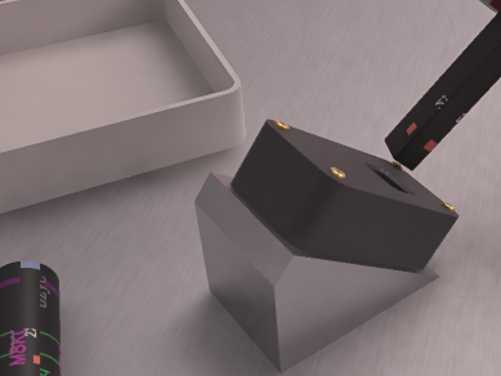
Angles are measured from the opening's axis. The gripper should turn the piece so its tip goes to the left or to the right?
So the tip goes to the right.
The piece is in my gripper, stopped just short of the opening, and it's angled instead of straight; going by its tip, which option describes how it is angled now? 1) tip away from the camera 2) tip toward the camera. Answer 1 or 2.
1
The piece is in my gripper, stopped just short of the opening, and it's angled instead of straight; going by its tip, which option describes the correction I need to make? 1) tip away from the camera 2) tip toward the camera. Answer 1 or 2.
2
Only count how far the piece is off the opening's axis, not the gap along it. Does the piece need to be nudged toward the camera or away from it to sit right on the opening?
Toward it
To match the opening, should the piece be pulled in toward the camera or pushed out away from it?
Pulled in
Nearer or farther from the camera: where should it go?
nearer
